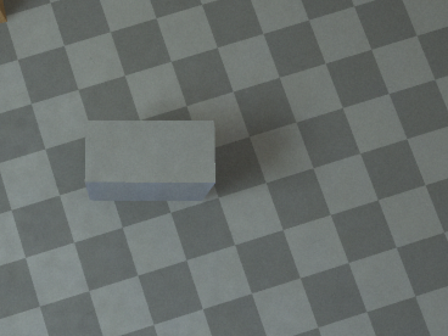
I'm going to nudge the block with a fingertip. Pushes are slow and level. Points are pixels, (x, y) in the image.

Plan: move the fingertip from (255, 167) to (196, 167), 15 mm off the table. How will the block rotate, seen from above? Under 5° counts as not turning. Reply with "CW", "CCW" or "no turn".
no turn
